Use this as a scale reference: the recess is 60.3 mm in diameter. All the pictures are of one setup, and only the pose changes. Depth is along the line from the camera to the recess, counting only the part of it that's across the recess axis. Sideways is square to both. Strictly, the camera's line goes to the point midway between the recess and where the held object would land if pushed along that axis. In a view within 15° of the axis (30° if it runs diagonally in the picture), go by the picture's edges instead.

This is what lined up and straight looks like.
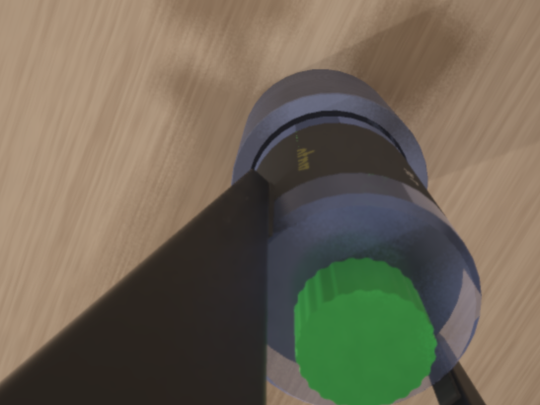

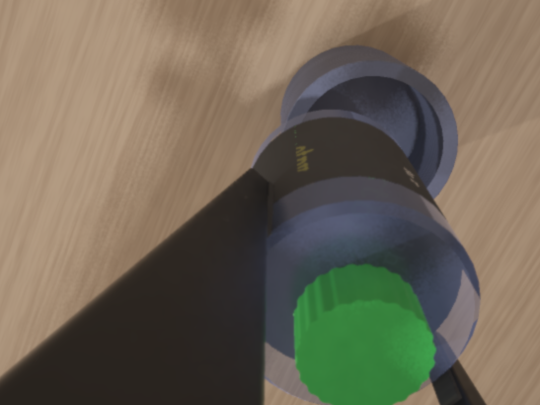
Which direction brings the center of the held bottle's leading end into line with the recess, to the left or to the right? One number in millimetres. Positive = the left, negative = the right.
-20

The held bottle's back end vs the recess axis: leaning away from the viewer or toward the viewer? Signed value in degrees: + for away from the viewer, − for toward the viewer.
3
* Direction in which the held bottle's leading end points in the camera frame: [-0.01, -0.32, 0.95]

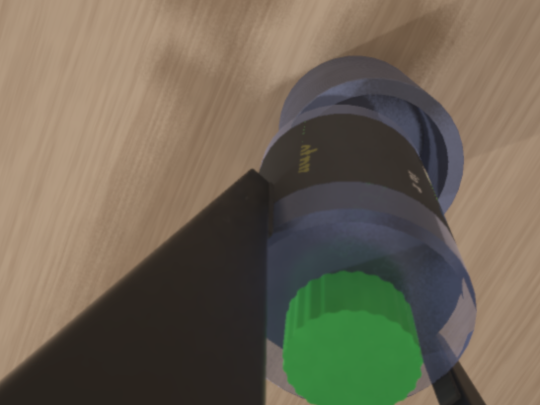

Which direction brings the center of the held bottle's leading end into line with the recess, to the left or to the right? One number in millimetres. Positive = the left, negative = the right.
-12

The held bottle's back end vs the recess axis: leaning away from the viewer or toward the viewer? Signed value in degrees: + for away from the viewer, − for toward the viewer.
3

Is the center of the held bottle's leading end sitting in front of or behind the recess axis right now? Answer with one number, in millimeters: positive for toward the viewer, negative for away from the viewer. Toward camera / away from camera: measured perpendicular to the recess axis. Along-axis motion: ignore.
7
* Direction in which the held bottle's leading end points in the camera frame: [0.07, -0.37, 0.93]
